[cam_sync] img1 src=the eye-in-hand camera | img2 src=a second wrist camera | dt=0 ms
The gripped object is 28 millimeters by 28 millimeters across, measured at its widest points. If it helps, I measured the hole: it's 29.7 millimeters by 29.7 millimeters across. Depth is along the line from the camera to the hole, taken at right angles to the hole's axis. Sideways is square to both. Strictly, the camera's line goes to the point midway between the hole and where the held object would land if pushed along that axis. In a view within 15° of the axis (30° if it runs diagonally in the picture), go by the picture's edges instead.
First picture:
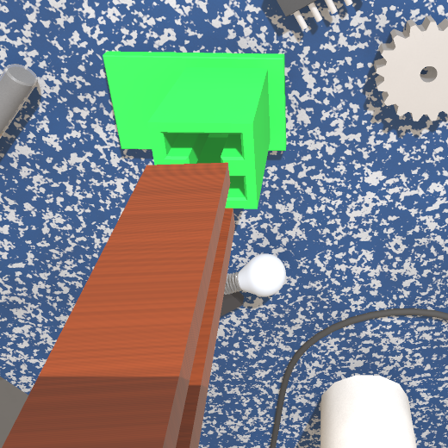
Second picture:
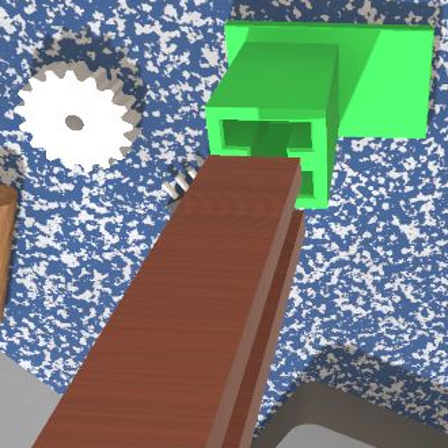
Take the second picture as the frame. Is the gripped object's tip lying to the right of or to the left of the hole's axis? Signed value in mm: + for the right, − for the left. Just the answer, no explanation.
0
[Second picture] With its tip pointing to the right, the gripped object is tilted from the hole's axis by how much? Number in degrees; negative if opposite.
2
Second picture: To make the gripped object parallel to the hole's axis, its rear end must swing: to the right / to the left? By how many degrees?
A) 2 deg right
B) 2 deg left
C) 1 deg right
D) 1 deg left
A
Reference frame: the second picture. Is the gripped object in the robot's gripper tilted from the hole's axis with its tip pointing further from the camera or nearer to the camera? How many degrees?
1 deg nearer
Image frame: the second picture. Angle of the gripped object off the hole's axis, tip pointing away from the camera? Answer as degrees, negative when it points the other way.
-1
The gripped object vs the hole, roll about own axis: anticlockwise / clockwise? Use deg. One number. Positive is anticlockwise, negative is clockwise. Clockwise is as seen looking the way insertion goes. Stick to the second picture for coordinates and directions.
1
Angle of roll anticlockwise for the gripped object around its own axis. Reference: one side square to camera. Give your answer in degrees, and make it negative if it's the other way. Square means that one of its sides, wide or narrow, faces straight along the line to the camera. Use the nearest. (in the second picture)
23
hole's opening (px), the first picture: (205, 167)
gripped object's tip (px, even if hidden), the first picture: (193, 195)
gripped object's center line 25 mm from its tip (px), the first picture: (179, 239)
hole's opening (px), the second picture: (268, 160)
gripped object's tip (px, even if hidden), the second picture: (259, 192)
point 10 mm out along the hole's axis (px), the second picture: (263, 176)
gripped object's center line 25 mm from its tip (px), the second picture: (238, 244)
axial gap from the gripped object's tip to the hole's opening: 19 mm
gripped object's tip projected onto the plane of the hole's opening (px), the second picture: (270, 160)
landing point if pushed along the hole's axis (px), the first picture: (204, 167)
